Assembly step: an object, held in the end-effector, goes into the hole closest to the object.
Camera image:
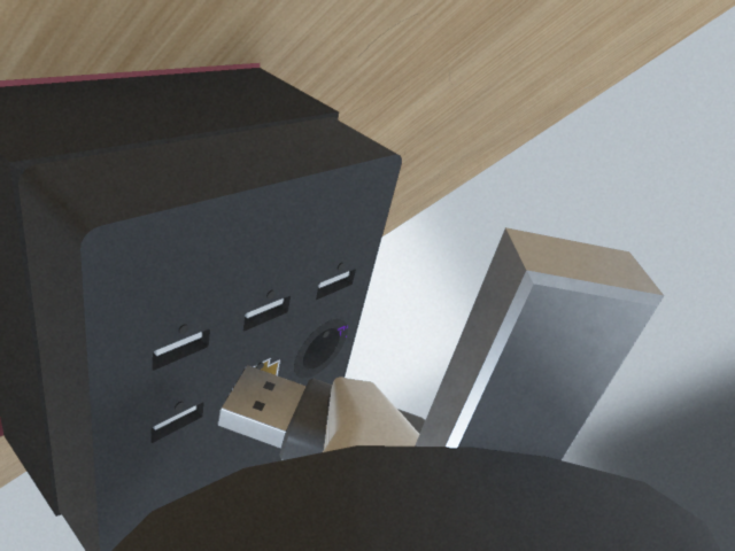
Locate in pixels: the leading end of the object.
(232, 393)
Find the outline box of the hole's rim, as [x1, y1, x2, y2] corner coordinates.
[152, 328, 210, 371]
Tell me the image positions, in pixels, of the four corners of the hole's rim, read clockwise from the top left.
(152, 352), (210, 328), (208, 346), (152, 371)
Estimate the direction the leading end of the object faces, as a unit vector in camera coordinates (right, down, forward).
[-0.94, -0.33, 0.04]
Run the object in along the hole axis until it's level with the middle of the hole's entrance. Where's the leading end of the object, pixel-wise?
(185, 346)
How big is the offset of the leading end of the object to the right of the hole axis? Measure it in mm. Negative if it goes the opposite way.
0.9
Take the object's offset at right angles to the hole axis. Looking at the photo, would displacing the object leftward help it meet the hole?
Yes
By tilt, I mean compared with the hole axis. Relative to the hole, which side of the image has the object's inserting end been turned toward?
Left
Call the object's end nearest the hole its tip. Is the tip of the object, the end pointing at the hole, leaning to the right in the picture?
No
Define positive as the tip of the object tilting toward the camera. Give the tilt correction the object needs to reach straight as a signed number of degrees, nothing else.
-20
